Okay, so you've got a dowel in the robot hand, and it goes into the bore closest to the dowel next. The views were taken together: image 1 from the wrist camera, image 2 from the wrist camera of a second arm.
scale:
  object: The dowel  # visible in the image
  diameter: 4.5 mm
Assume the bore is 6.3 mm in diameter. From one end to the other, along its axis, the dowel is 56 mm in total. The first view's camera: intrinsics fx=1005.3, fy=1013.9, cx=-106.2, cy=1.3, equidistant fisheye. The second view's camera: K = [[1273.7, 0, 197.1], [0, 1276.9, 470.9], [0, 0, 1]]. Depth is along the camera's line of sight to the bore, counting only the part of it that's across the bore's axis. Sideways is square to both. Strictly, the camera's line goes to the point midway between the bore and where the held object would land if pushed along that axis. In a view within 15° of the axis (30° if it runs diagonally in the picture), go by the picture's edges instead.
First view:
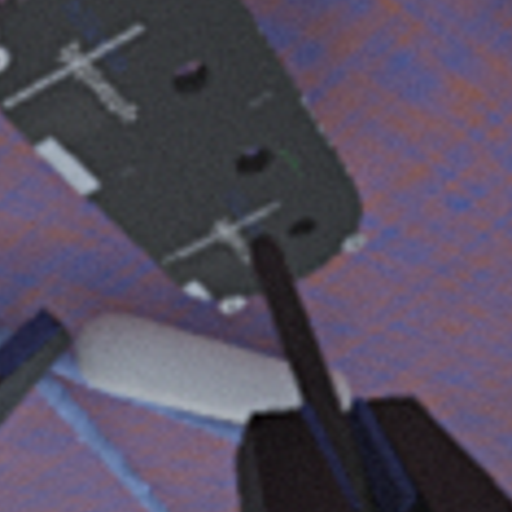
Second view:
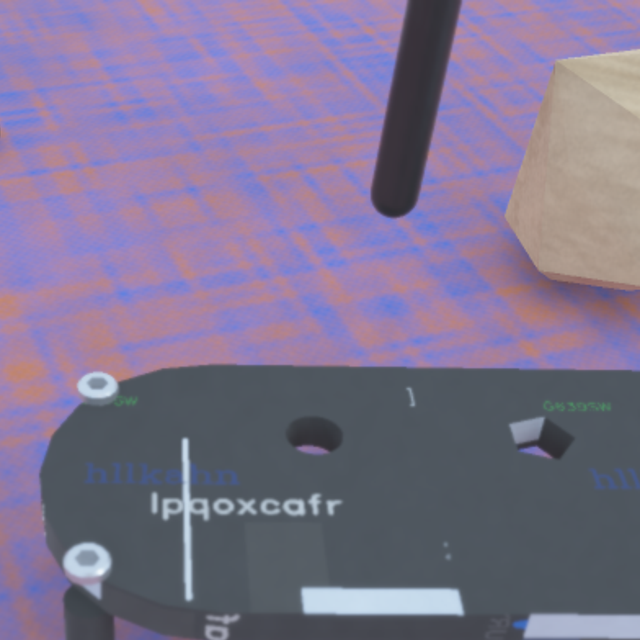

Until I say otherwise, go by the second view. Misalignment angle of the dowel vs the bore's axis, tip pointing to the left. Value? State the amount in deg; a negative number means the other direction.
3

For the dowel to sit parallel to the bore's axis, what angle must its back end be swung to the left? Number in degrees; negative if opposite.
3

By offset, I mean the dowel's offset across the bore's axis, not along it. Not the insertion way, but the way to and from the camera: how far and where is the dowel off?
1.5 mm too far from the camera

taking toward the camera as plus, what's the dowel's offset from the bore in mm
-1.5 mm

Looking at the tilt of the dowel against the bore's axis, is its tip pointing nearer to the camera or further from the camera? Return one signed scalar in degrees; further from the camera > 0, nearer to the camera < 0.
-2

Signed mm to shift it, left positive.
4.4 mm

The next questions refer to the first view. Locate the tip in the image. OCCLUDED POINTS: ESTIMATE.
[259, 238]

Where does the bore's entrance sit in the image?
[191, 79]

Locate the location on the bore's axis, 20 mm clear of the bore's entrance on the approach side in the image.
[228, 184]

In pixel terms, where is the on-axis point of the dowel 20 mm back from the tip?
[309, 369]

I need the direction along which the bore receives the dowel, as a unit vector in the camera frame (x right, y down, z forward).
[-0.05, -0.64, 0.77]

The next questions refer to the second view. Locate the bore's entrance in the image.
[314, 434]

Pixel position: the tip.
[390, 214]

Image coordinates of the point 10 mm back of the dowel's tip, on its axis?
[411, 114]

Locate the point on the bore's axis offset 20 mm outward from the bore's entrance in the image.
[334, 278]

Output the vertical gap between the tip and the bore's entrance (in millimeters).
26.8 mm

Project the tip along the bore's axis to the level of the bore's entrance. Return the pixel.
[356, 431]

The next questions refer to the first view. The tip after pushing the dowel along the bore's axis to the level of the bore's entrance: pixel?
[207, 94]
